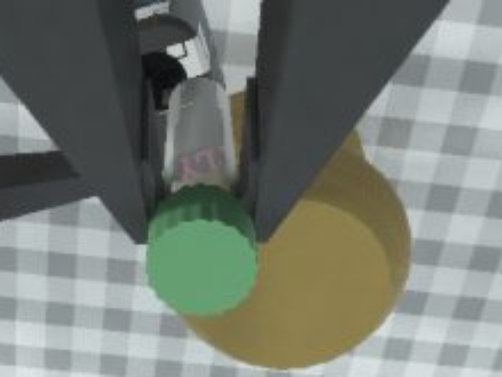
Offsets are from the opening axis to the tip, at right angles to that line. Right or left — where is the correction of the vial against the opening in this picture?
Left
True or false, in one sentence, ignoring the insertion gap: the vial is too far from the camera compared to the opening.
True, it is too far from the camera.
